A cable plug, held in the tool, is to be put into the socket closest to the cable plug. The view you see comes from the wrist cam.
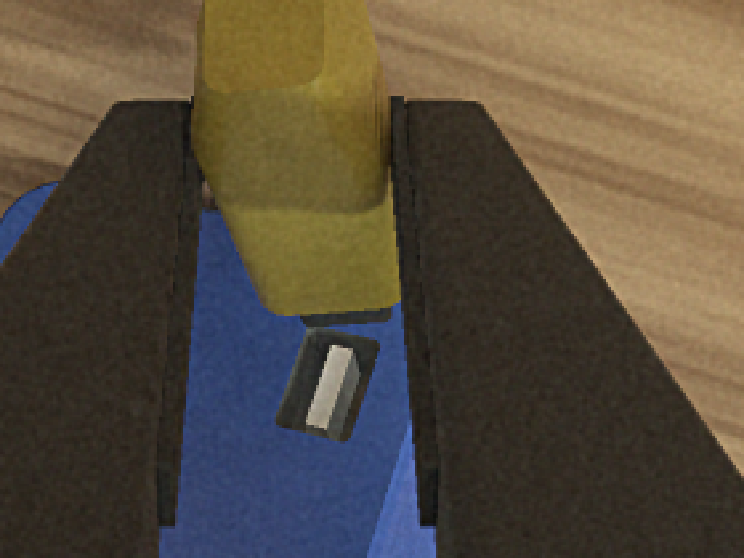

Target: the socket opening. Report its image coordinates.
(328, 382)

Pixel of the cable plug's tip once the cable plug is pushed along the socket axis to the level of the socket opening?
(386, 417)

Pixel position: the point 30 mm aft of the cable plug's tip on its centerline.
(276, 64)

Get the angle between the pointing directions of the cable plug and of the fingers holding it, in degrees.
60°

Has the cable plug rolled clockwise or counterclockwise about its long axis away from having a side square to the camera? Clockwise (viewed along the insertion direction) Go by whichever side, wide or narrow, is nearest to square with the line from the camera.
Clockwise

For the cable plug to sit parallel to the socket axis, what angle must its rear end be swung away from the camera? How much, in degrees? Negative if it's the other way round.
+2

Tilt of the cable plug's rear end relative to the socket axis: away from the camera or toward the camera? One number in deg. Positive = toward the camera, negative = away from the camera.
+2

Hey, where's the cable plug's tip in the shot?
(346, 266)

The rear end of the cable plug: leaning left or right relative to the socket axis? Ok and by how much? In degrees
Left, 2°

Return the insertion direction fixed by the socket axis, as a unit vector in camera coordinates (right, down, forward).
[0.15, 0.55, 0.82]

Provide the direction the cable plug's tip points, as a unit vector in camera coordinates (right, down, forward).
[0.17, 0.52, 0.84]

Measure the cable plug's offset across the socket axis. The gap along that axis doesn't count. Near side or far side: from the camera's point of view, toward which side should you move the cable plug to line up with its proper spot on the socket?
Far side

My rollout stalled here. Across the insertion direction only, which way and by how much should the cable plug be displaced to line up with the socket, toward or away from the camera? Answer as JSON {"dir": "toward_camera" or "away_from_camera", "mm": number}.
{"dir": "away_from_camera", "mm": 4.9}

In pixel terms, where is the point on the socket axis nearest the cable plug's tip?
(280, 229)

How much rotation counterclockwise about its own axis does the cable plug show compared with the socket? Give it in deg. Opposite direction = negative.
+18

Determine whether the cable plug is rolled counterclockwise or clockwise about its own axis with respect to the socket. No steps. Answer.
Counterclockwise

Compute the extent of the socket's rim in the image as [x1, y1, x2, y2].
[272, 323, 382, 444]

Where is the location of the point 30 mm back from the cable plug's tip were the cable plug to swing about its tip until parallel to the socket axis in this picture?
(288, 49)
